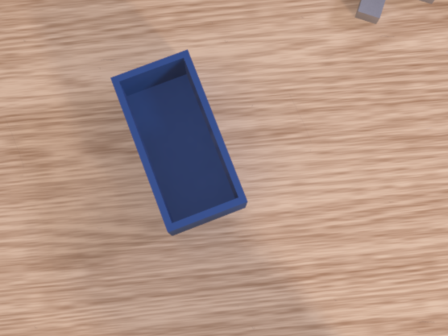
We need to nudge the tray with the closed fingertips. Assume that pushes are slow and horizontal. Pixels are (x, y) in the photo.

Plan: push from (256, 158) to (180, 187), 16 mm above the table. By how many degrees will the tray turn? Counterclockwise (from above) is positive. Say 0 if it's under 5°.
-39
